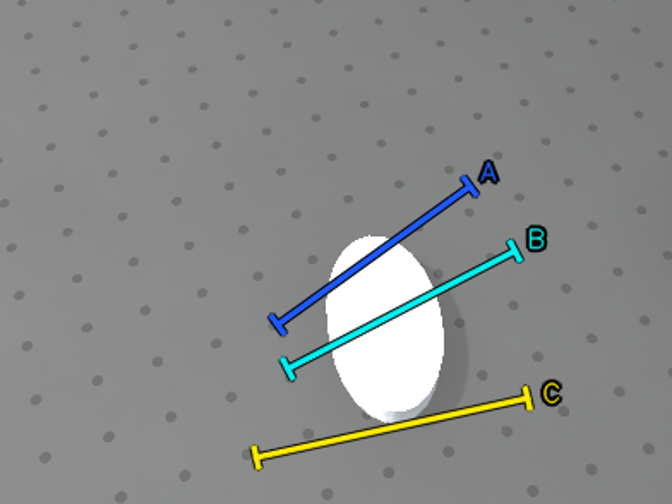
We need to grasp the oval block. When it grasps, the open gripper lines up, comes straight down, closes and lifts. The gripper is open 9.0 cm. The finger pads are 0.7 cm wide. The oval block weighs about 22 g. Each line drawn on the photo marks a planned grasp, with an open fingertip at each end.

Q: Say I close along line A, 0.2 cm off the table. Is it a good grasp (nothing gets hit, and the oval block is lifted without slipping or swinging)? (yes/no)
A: no
